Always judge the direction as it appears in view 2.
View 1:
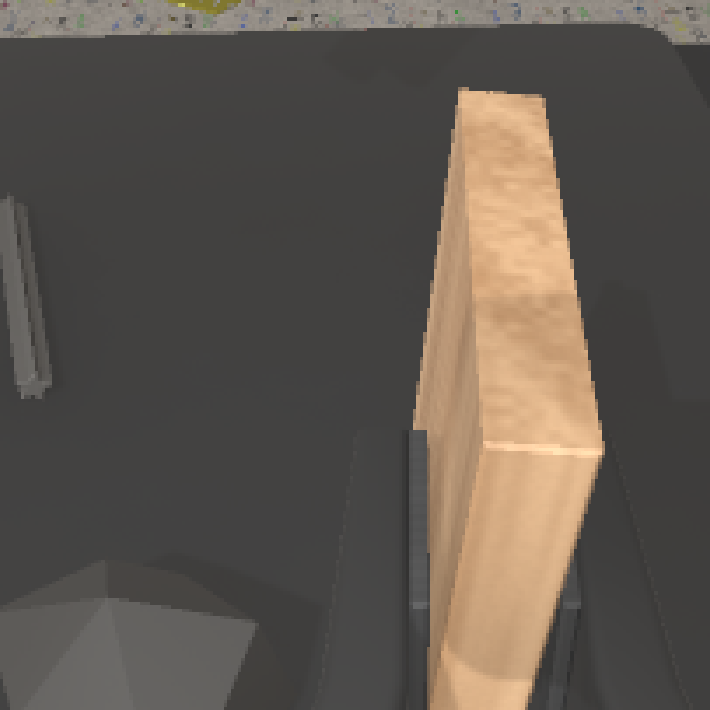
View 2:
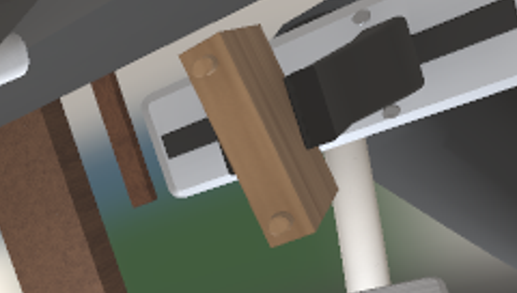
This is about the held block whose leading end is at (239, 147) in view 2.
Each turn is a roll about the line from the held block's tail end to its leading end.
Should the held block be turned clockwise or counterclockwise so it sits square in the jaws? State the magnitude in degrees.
6 deg clockwise
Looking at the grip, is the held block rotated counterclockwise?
Yes
